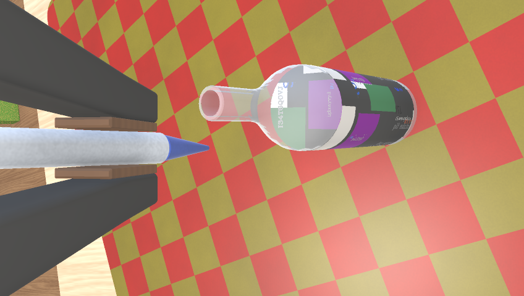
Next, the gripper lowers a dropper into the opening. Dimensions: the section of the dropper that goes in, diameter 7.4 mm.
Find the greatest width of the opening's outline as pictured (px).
27

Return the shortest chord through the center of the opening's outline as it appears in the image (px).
19

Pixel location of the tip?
(207, 147)

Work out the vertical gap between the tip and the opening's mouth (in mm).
1.2

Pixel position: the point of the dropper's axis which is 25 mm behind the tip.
(141, 147)

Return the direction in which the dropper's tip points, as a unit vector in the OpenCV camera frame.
[0.59, 0.00, 0.81]

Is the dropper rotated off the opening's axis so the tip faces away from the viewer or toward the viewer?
away

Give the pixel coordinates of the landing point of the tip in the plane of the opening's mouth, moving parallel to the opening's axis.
(210, 147)

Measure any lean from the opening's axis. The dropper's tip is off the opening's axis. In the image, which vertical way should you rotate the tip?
Up

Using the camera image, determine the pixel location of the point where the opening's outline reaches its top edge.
(210, 89)
